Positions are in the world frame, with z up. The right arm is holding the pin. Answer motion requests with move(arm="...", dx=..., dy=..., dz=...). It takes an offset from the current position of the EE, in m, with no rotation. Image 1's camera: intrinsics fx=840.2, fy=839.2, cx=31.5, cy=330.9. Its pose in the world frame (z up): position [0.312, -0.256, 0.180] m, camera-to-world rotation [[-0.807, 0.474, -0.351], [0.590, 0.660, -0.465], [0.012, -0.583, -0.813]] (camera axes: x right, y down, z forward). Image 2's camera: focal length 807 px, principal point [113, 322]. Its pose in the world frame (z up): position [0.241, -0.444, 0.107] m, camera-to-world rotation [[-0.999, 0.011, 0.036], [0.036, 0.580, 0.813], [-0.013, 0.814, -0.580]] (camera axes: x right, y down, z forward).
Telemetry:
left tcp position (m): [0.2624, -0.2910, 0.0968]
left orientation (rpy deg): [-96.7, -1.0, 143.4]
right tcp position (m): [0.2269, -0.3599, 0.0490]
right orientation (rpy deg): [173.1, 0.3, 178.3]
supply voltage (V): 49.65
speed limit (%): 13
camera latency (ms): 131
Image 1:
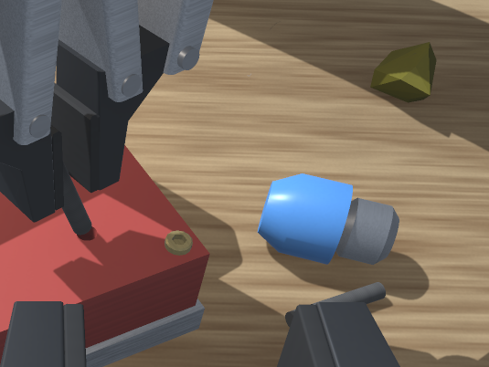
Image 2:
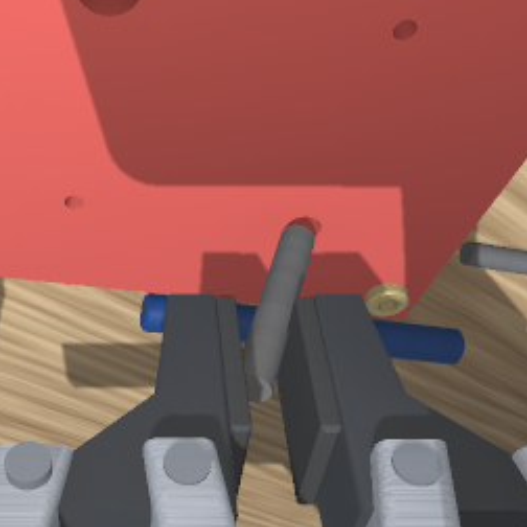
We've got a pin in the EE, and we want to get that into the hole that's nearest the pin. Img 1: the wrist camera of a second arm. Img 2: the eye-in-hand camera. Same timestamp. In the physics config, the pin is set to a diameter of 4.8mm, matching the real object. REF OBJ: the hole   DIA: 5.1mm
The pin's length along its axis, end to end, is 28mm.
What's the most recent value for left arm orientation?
[-96.7, -1.0, 143.4]
